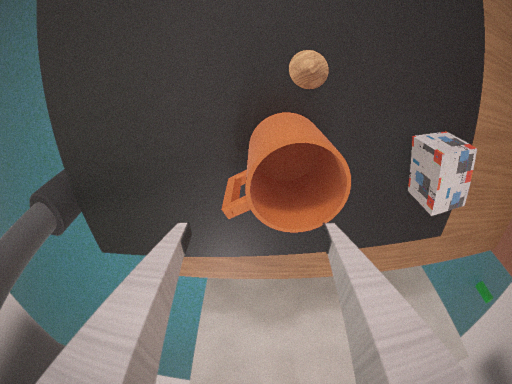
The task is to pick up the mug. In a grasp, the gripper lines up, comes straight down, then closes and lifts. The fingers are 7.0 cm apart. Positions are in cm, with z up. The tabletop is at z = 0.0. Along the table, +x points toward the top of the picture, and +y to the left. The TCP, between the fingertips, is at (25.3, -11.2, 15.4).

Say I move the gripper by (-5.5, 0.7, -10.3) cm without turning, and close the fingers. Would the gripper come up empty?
Yes.

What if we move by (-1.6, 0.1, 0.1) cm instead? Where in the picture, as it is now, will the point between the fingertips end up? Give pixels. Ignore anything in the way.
(253, 251)

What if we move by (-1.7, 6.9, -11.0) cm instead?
(186, 170)

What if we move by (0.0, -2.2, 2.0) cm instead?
(302, 255)

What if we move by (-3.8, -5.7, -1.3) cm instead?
(338, 258)
